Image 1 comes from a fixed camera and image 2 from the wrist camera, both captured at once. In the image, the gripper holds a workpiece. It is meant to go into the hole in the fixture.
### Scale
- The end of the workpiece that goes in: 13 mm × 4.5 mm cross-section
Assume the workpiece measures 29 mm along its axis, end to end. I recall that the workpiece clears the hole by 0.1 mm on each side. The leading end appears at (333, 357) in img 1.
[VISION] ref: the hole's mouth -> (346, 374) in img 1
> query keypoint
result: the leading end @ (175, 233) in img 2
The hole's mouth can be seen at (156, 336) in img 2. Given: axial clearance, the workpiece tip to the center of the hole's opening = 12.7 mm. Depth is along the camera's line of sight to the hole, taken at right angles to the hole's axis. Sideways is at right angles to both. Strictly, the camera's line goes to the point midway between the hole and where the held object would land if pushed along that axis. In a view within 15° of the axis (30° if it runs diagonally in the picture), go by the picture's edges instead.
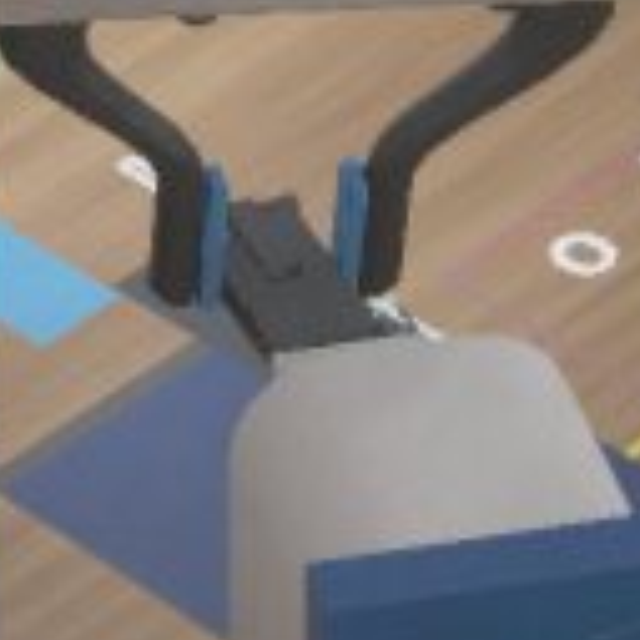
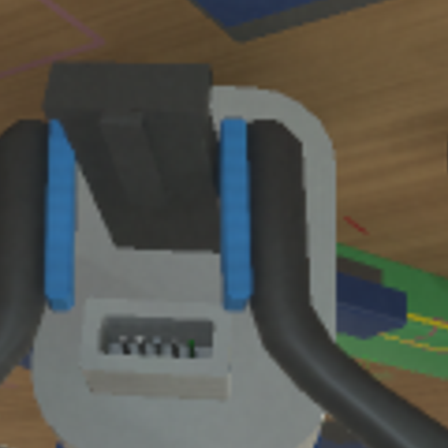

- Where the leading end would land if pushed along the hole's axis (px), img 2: (179, 273)
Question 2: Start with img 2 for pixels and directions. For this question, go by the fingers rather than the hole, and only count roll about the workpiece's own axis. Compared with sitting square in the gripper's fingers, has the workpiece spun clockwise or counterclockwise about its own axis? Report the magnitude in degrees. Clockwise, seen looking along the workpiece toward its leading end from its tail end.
8° clockwise
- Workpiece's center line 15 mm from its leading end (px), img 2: (152, 164)
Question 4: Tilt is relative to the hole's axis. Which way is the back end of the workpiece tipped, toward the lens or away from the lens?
Away from the lens
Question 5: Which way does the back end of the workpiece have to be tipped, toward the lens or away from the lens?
Toward the lens
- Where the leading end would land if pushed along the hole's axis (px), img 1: (365, 428)
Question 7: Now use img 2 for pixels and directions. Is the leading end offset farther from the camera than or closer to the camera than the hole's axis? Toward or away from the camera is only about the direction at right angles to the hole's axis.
Farther
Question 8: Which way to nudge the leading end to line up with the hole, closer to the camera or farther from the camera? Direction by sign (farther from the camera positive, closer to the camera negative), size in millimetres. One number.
-7.4
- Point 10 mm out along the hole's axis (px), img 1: (321, 318)
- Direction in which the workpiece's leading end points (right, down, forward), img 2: [0.17, 0.56, 0.81]
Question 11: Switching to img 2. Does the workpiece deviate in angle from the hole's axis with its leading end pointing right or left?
Right
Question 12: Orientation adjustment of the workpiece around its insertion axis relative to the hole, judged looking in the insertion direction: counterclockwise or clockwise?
counterclockwise
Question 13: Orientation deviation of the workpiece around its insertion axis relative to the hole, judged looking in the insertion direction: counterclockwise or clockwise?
clockwise
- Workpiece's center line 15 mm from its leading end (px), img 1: (282, 287)
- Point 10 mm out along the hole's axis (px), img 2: (151, 310)
